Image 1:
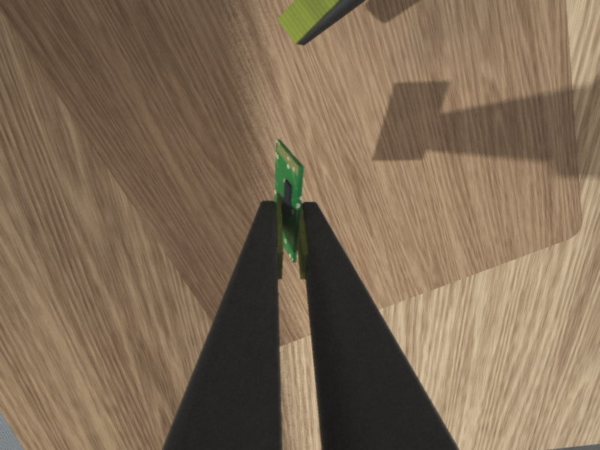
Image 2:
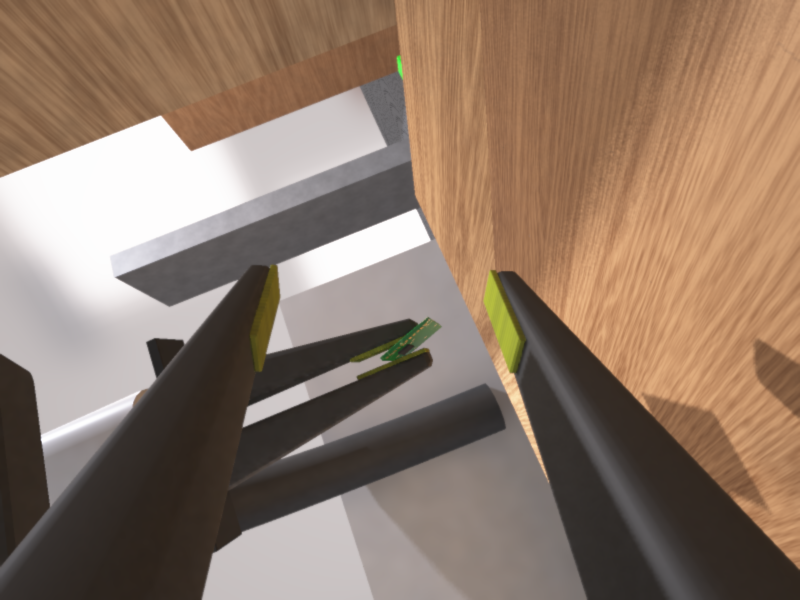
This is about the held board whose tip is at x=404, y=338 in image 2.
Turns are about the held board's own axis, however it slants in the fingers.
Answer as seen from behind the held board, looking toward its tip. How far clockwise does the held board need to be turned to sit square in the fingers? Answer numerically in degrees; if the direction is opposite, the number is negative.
-17
